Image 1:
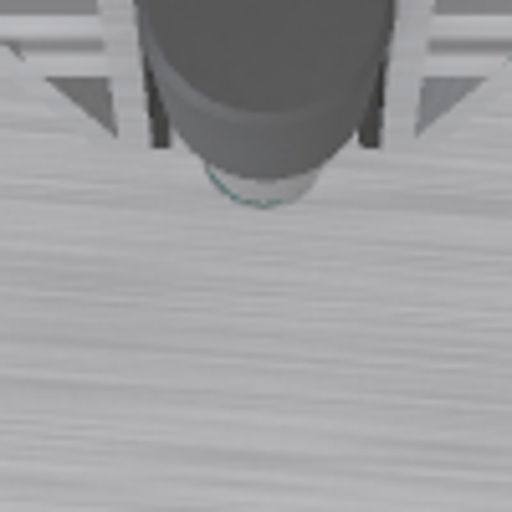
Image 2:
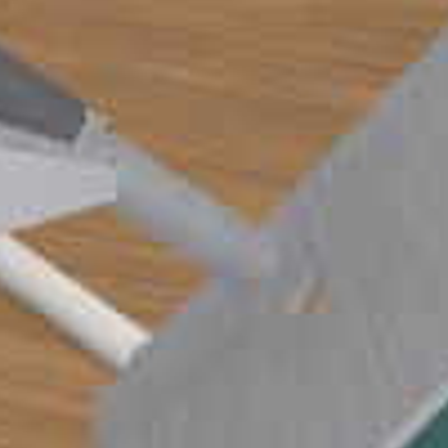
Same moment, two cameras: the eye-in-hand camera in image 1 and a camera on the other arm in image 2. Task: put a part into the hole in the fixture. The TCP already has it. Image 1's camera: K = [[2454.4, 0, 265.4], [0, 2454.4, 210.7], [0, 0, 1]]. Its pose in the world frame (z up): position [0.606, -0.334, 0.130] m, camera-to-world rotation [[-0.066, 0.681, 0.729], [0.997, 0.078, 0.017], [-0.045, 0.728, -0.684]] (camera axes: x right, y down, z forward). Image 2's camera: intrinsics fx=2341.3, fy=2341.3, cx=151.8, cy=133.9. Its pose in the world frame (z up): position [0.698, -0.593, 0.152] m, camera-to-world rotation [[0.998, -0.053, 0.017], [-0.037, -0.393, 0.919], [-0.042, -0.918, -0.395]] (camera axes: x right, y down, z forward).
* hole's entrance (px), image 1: (264, 145)
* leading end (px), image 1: (265, 141)
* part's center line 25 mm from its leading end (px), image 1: (265, 90)
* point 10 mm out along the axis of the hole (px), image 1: (266, 140)
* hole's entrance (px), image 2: (304, 300)
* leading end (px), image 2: (262, 267)
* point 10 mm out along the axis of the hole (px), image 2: (245, 254)
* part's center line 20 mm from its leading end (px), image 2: (132, 185)
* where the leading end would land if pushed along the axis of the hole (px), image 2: (304, 300)
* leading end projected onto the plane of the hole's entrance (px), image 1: (264, 144)
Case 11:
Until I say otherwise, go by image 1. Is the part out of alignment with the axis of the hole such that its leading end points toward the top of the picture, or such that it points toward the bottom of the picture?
down
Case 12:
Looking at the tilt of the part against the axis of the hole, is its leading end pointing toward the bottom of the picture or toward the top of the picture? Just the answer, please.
down
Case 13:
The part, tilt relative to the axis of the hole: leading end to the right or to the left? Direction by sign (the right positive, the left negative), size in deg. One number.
1
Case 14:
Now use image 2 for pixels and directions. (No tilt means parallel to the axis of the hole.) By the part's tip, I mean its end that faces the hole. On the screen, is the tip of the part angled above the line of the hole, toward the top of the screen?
Yes
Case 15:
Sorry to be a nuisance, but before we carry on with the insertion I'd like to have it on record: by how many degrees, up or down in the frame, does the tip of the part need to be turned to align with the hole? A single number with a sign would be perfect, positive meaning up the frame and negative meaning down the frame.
-5°
